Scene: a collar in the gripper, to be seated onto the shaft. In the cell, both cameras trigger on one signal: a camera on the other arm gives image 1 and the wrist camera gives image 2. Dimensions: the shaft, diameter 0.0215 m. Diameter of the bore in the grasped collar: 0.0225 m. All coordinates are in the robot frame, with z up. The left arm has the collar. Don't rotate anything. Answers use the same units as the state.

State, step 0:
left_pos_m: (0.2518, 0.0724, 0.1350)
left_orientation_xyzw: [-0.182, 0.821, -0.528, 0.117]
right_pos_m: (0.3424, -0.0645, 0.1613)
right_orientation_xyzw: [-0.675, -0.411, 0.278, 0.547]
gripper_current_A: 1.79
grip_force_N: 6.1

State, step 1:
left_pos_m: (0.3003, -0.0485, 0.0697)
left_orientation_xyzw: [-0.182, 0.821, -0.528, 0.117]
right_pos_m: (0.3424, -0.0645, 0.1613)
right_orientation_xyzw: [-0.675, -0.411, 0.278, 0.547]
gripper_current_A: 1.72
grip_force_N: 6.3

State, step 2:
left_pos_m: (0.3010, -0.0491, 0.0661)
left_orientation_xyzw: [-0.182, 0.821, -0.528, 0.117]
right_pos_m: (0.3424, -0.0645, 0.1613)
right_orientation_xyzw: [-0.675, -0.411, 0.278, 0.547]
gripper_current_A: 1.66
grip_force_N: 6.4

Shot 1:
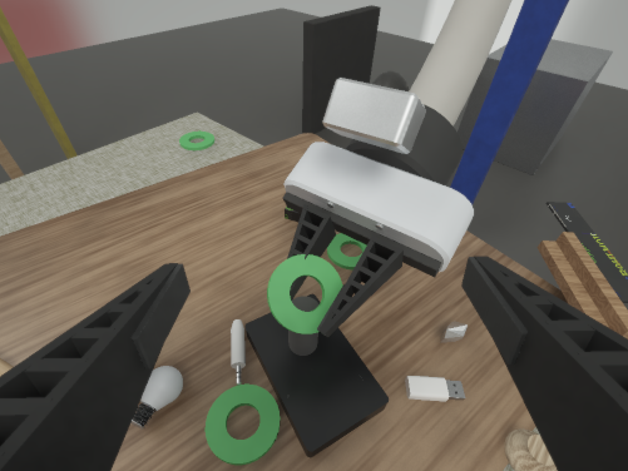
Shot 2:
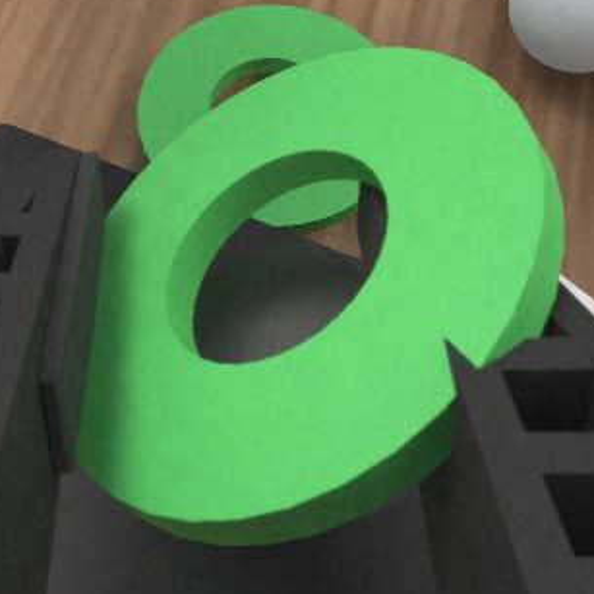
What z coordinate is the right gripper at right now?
0.1613 m
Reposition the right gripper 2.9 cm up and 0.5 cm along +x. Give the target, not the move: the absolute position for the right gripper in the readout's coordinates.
(0.3474, -0.0645, 0.1903)
